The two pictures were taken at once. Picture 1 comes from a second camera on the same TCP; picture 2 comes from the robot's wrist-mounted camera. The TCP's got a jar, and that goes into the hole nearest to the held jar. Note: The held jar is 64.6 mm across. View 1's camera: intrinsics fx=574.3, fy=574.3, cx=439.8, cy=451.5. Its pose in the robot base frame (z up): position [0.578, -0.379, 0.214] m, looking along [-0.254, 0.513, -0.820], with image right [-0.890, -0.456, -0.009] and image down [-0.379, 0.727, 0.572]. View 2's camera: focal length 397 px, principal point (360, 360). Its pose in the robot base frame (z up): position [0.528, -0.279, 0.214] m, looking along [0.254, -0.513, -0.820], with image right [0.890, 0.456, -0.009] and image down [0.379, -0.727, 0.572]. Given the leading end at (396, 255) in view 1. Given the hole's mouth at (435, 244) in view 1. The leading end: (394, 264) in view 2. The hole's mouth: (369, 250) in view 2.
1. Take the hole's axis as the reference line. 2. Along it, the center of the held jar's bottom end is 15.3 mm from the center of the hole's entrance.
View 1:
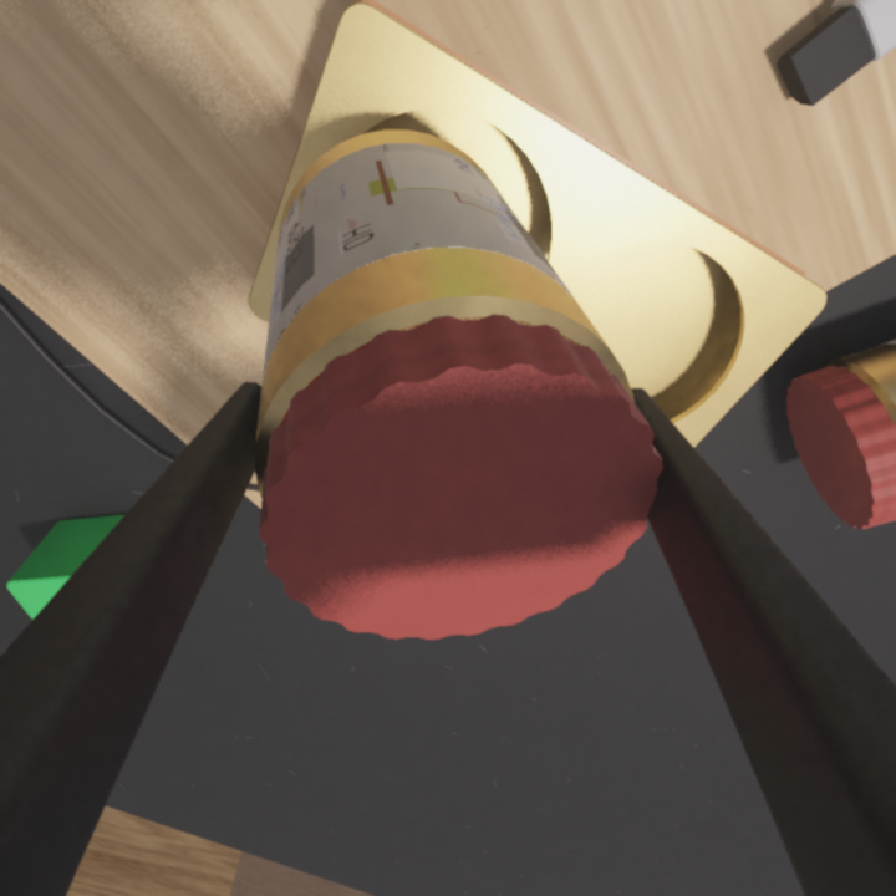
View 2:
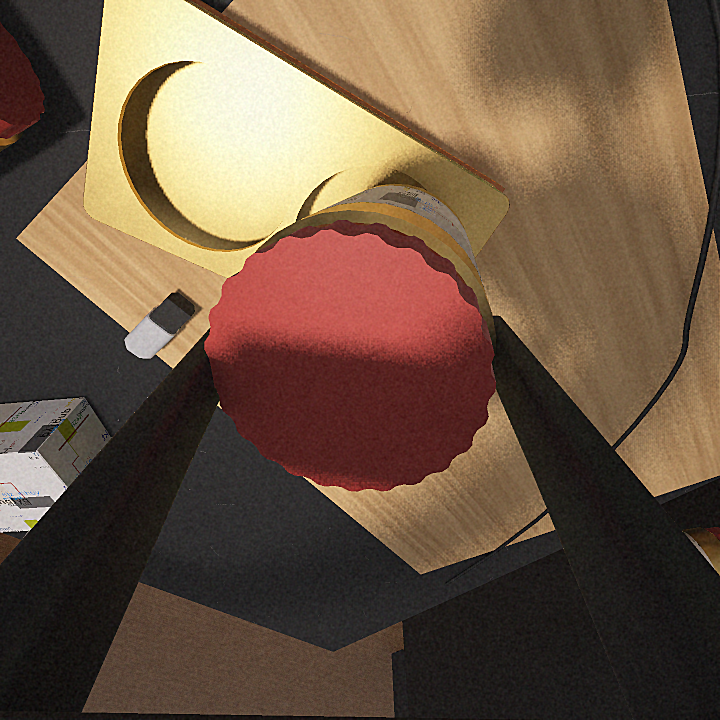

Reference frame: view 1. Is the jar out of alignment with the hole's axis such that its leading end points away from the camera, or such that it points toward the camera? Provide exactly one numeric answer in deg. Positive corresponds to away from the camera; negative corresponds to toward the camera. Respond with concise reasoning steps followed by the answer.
Leading end at (396, 255)
50 mm back along its center line: (421, 350)
If it were straight, that would be at (379, 324)
The difference has a component of 21.2 px away from the camera
At about 4.31 px/mm, that's 21.2 / 4.31 = 4.9 mm
Its tail end leans asin(4.9 / 50) = 6° that way, so its leading end points toward the camera
Final answer: -6

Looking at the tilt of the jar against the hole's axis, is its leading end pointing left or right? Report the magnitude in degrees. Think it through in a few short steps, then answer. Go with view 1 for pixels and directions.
Leading end at (396, 255)
50 mm back along its center line: (421, 350)
If it were straight, that would be at (379, 324)
The difference has a component of 44.9 px right
At about 4.67 px/mm, that's 44.9 / 4.67 = 9.6 mm
Its tail end leans asin(9.6 / 50) = 11° that way, so its leading end points left
Final answer: 11° left

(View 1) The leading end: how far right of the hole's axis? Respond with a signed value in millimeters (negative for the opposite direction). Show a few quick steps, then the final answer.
Leading end at (396, 255), hole at (435, 244)
Gap along the axis ≈ 15.3 mm
Pushed straight in, it lands at (400, 240)
Its miss has a component of 34.8 px left
Scale that way ≈ 3.3 px/mm
Offset = 34.8 / 3.3 = 10.5 mm
Final answer: -10.5
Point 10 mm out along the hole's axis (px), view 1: (434, 253)
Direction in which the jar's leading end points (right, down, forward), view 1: [-0.16, -0.67, 0.73]
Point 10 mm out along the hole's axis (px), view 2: (369, 257)
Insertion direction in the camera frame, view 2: [0.01, -0.57, 0.82]
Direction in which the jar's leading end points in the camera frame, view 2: [0.18, -0.45, 0.87]
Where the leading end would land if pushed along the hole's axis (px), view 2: (392, 252)

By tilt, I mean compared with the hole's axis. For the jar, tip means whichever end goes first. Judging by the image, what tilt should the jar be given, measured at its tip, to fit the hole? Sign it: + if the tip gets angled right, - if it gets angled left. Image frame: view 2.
-9°
